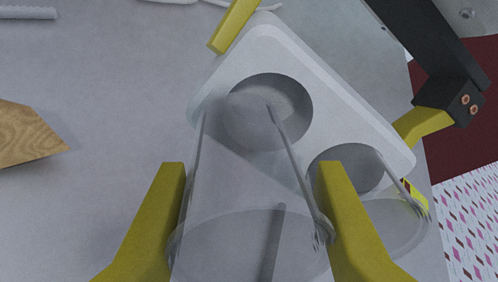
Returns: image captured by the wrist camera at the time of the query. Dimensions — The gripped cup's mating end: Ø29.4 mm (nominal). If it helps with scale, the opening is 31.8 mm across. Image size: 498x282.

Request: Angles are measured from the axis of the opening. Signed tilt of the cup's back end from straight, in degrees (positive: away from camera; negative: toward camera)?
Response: +3°

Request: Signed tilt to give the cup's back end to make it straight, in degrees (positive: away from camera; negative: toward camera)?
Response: -3°

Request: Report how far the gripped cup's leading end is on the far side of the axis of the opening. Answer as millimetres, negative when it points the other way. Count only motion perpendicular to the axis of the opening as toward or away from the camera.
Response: 3.9

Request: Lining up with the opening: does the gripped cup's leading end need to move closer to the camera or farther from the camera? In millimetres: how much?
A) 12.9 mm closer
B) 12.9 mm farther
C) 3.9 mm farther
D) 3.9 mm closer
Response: D

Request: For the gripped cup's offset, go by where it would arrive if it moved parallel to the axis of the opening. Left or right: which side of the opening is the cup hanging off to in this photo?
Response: left

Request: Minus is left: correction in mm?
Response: 10.0 mm

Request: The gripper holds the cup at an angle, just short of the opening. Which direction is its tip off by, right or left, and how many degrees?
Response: Left, 5 degrees

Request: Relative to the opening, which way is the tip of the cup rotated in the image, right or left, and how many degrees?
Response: Left, 5 degrees

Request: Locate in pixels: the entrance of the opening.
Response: x=267, y=115

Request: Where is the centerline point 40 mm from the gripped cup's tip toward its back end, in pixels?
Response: x=249, y=226

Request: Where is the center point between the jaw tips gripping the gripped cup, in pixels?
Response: x=251, y=180

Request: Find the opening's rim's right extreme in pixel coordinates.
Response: x=313, y=114

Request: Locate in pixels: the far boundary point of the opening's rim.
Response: x=267, y=151

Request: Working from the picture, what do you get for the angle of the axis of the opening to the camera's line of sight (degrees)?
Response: 31°

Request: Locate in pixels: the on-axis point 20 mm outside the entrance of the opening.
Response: x=271, y=150

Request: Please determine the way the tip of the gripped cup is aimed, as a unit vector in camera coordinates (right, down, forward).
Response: [-0.09, -0.60, 0.79]

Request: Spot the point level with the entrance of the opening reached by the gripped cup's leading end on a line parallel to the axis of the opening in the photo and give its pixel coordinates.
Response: x=239, y=125

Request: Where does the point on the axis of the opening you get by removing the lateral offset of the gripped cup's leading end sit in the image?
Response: x=267, y=118
